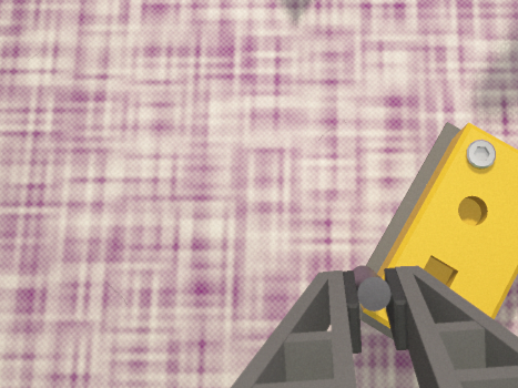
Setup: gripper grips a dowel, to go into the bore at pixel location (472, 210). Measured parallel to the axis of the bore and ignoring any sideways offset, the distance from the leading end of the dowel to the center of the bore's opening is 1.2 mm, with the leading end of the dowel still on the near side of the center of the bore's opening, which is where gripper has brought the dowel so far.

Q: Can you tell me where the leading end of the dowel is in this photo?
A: (362, 278)
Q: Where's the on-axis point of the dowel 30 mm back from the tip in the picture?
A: (373, 292)
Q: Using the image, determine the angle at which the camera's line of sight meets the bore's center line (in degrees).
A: 12 deg
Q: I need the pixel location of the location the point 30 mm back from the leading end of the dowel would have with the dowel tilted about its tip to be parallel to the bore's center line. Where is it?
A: (367, 286)
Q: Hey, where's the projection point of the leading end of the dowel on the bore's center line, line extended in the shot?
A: (474, 210)
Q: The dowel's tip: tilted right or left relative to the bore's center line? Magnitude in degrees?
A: left, 2 deg
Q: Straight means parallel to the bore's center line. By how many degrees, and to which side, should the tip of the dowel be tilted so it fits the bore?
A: 2° to the right
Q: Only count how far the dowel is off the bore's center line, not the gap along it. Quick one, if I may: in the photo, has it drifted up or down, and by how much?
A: Down, 14.0 mm
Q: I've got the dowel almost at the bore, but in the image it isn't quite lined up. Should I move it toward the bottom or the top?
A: top
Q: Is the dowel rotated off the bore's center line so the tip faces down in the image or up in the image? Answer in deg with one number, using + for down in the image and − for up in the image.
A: -2
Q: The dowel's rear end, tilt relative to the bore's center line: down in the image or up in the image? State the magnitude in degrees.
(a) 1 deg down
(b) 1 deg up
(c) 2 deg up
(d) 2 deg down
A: d
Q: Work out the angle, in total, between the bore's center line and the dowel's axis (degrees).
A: 3 deg
